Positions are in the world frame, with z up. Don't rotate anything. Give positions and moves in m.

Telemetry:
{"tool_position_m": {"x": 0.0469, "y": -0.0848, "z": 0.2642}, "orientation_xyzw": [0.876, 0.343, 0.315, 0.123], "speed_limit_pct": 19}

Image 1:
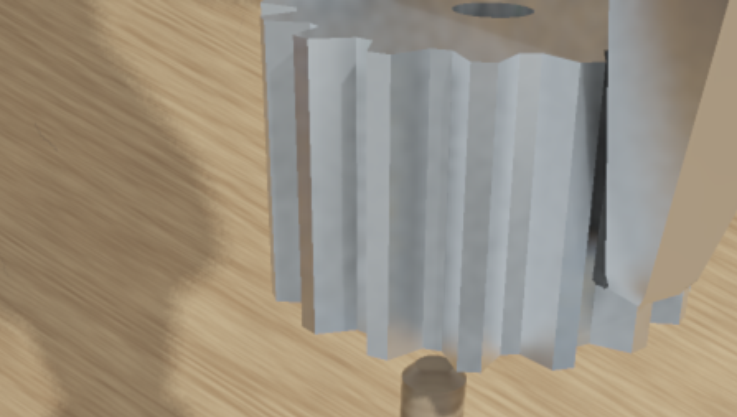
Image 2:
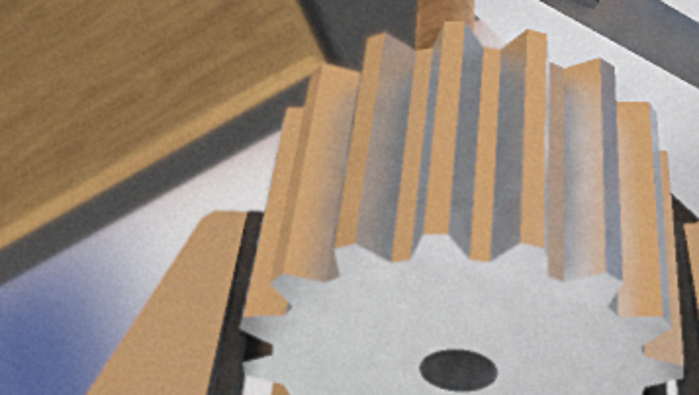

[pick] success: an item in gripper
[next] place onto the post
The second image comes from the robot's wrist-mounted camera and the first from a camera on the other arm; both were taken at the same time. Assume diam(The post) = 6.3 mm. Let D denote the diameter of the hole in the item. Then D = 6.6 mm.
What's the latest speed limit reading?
19%
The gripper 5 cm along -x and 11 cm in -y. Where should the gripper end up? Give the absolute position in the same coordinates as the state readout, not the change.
{"x": -0.0031, "y": -0.1948, "z": 0.2642}
